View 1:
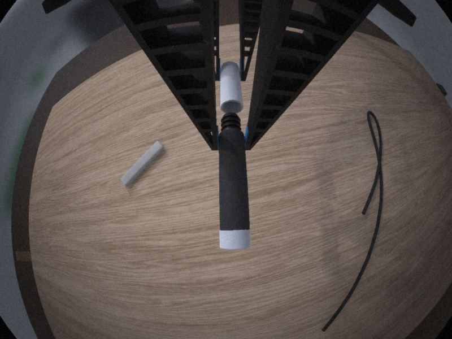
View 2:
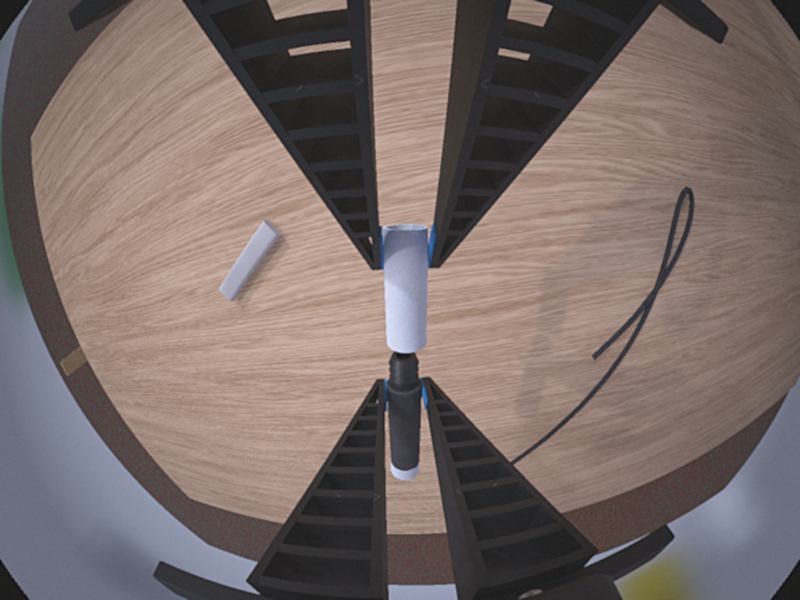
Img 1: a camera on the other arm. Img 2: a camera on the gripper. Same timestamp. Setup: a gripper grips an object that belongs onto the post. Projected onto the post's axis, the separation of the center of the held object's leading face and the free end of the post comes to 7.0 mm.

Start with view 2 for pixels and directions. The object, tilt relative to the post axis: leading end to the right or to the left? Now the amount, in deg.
0.0°

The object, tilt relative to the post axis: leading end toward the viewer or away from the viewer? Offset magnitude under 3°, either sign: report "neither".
neither

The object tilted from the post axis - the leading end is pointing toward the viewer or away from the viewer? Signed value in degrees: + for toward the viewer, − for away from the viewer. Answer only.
0.0
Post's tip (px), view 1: (230, 116)
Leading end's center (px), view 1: (232, 107)
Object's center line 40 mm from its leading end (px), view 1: (229, 73)
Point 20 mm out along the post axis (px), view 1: (229, 96)
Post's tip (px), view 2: (403, 355)
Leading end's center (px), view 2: (406, 342)
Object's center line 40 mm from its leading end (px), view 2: (405, 245)
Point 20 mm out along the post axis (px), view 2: (403, 312)
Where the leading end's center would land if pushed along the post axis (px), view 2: (406, 357)
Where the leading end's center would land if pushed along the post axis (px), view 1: (232, 115)
